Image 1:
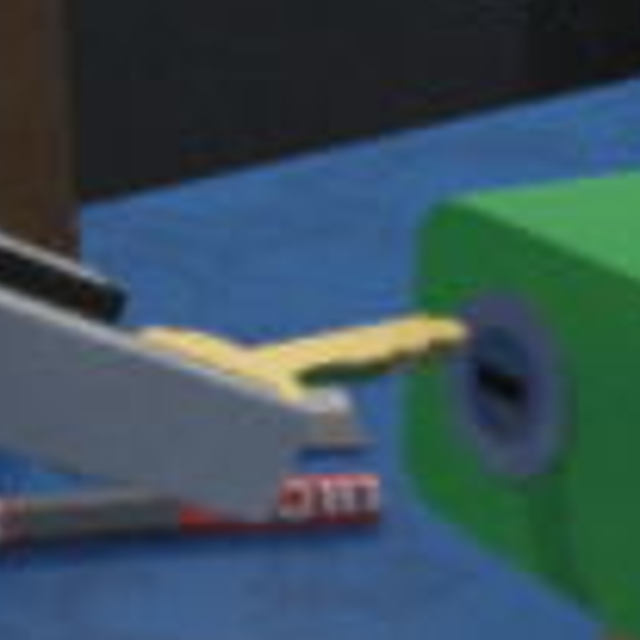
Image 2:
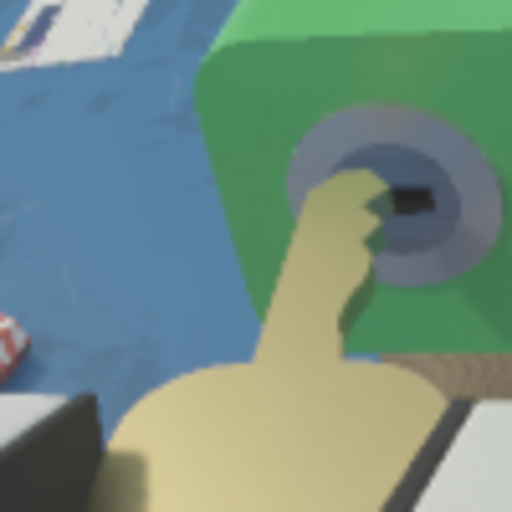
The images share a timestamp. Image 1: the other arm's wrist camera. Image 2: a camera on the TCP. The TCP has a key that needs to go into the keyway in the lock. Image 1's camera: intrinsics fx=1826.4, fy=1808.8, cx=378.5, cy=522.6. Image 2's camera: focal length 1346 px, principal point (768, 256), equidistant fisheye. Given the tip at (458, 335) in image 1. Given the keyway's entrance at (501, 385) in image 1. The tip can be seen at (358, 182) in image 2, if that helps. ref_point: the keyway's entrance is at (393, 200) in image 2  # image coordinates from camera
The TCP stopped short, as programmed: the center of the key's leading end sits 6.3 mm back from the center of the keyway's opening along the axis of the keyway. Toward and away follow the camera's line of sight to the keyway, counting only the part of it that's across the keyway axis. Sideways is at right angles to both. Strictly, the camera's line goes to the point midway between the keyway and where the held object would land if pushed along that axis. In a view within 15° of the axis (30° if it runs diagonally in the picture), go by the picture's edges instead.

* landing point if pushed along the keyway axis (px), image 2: (372, 145)
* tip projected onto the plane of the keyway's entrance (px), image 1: (501, 327)
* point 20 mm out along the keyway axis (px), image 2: (350, 333)
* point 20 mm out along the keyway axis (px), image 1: (358, 415)
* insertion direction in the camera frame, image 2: [-0.02, -0.62, 0.78]
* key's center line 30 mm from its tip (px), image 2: (294, 408)
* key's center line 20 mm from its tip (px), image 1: (313, 366)

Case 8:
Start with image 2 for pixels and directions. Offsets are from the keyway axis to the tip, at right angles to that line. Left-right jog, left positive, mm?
-3.8 mm

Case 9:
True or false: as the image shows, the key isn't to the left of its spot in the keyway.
False

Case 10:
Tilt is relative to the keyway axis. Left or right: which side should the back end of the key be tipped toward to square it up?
Left

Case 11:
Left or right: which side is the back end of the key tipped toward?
Right
